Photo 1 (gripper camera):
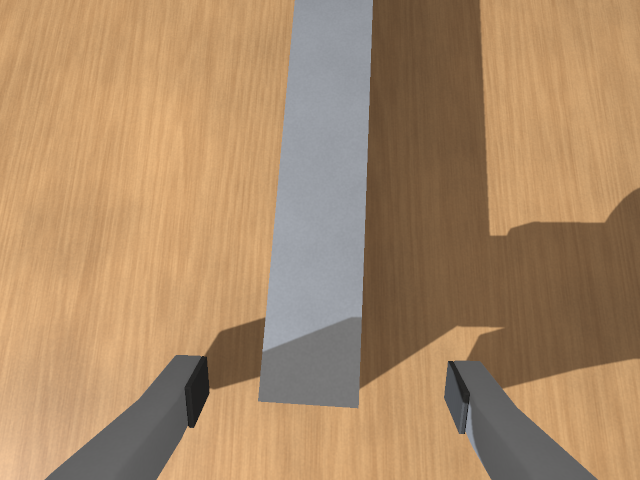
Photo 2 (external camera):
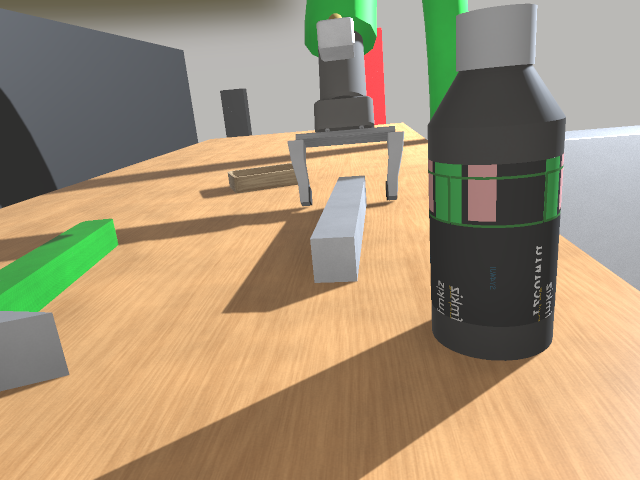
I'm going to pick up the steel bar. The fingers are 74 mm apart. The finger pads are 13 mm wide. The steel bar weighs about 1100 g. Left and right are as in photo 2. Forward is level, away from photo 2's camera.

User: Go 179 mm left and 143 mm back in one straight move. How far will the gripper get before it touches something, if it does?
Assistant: About 28 mm
